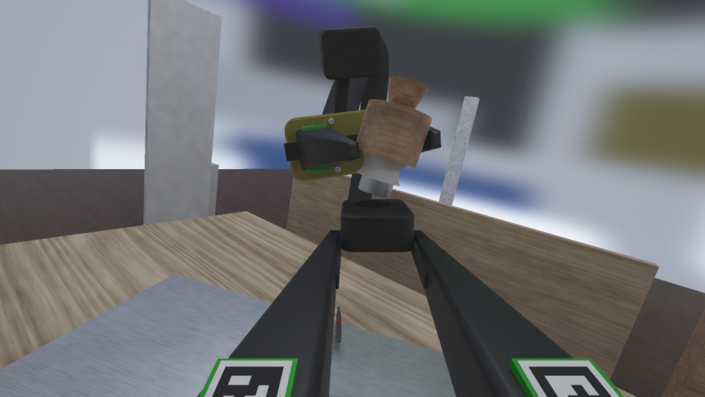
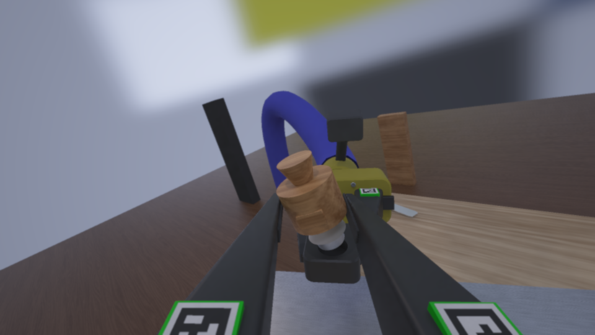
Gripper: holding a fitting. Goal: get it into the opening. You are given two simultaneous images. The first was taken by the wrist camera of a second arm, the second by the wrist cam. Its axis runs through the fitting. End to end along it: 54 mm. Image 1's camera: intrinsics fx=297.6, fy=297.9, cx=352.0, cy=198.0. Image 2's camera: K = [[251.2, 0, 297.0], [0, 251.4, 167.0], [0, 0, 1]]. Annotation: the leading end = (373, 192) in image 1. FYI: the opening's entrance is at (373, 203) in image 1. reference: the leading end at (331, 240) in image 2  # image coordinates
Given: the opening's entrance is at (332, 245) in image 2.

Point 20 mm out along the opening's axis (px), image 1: (373, 163)
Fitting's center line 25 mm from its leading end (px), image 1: (389, 144)
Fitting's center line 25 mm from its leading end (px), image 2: (315, 205)
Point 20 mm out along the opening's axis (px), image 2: (330, 217)
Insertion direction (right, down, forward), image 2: [0.11, 0.93, 0.36]
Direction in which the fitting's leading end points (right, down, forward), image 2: [0.40, 0.86, 0.32]
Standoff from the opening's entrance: 5.3 mm
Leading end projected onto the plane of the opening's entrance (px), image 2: (331, 247)
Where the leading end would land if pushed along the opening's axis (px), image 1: (373, 203)
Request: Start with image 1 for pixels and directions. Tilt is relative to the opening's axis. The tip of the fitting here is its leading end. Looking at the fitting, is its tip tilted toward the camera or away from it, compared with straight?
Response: toward
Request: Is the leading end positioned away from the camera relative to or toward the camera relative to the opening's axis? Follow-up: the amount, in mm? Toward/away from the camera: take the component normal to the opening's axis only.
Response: 1.7 mm away
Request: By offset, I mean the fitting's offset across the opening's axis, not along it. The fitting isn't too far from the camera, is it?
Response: Yes, it is.
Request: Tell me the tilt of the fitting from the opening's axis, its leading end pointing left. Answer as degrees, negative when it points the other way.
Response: +17
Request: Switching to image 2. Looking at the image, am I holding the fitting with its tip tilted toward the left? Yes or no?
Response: No
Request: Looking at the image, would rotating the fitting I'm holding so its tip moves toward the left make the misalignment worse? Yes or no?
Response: No
